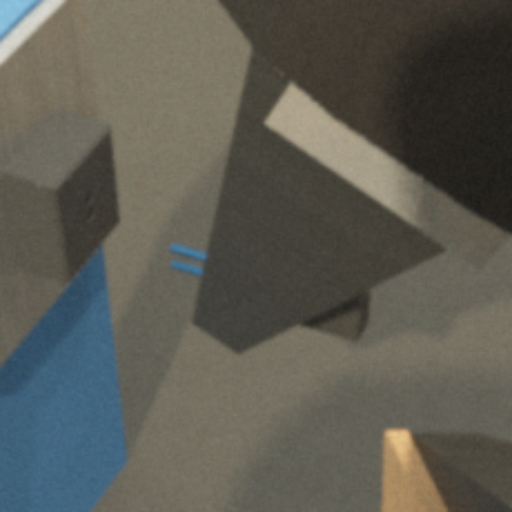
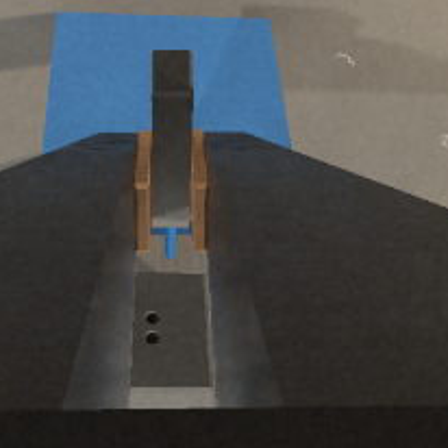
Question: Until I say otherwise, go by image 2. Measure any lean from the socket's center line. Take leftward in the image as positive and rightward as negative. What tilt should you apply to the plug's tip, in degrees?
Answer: 3°
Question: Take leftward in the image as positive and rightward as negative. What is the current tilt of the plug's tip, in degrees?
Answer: -3°
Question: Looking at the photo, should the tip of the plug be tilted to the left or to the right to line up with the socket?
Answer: To the left.
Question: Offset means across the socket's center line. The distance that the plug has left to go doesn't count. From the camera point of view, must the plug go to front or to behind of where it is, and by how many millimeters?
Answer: To front, 2.1 mm
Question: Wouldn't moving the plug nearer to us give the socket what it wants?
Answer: Yes
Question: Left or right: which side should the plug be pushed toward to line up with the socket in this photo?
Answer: left
